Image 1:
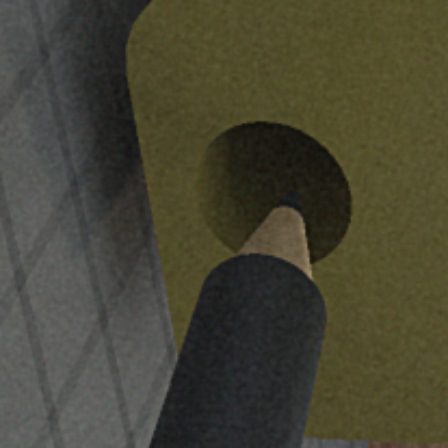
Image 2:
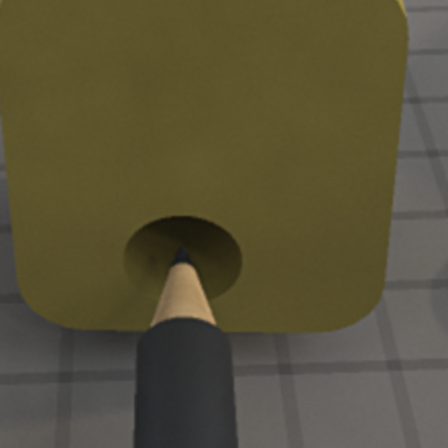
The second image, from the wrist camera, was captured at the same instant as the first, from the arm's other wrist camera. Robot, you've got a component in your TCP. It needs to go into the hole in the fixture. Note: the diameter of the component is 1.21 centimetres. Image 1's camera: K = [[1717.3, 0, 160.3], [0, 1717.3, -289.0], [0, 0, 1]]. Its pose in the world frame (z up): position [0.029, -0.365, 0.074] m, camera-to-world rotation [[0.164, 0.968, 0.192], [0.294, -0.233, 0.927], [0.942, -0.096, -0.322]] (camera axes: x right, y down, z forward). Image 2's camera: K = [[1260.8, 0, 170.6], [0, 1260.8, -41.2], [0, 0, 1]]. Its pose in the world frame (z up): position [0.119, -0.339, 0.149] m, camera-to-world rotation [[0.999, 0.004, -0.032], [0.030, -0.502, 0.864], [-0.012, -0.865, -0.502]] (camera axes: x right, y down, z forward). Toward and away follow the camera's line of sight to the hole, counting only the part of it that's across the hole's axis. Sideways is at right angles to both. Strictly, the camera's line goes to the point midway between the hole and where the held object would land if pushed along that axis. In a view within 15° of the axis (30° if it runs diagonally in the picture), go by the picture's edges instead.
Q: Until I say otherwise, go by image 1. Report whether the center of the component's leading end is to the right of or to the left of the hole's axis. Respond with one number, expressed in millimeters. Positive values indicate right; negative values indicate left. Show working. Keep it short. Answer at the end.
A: Leading end at (292, 196), hole at (272, 195)
Gap along the axis ≈ 0.2 mm
Pushed straight in, it lands at (293, 195)
Its miss has a component of 18.7 px right
Scale that way ≈ 9.69 px/mm
Offset = 18.7 / 9.69 = 1.9 mm
=> 1.9
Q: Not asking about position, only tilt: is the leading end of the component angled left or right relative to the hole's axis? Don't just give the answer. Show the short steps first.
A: Leading end at (292, 196)
30 mm back along its center line: (245, 374)
If it were straight, that would be at (217, 363)
The difference has a component of 29.9 px right
At about 11.55 px/mm, that's 29.9 / 11.55 = 2.6 mm
Its rear end leans asin(2.6 / 30) = 5° that way, so its leading end points left
=> Left
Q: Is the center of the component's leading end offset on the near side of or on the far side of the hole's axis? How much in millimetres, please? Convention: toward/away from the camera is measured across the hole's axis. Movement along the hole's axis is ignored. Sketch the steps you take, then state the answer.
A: Image 1: leading end at (292, 196), hole at (272, 195)
Image 2: leading end at (182, 250), hole at (182, 261)
Let g be the gap along the axis, d the offset away from image 1's camera, and s the offset to the right in image 1
s ≈ 1.9 mm
In image 1 it looks -0.9 mm out along the axis: 0.53 g + 0.85 d - 0.01 s = -0.9
In image 2 it looks -0.1 mm across the axis (right is positive): 0.88 d + 0.48 s = -0.1
Solving: g = 0.2 mm, d = -1.2 mm
=> Near side, 1.2 mm
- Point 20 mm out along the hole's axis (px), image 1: (222, 300)
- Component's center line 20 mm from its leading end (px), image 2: (183, 351)
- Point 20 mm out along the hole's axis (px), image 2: (179, 372)
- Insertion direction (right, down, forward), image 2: [0.03, -0.50, 0.86]
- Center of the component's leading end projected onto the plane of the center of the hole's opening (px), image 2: (182, 249)
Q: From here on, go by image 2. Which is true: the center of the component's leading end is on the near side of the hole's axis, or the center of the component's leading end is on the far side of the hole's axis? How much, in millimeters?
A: Near side, 2.3 mm
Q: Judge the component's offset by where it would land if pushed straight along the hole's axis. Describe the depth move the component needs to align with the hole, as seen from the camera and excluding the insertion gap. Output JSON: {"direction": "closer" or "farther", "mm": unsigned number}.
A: {"direction": "farther", "mm": 2.3}
